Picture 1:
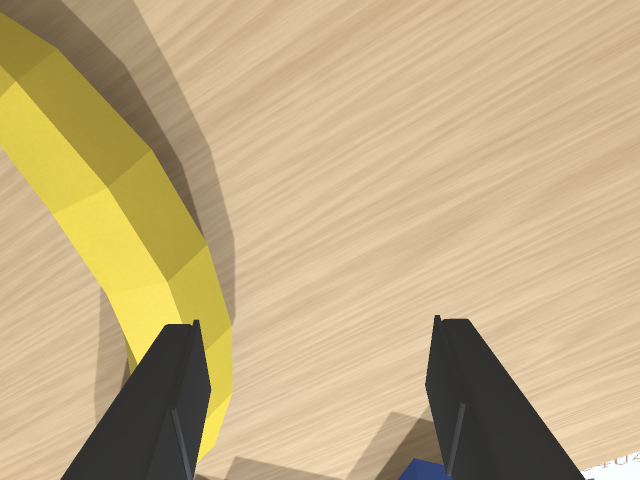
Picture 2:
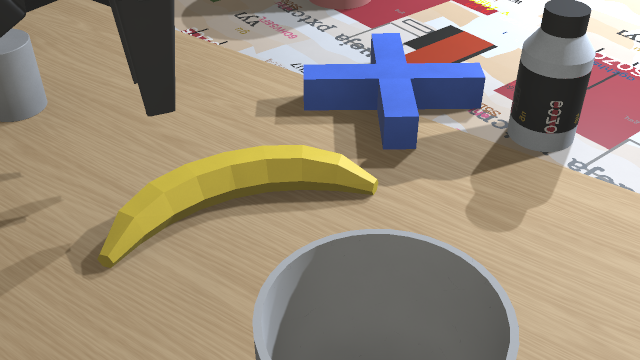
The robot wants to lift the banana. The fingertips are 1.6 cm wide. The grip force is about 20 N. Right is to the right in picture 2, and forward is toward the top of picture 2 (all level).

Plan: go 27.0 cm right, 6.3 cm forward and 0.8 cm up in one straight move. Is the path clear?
No
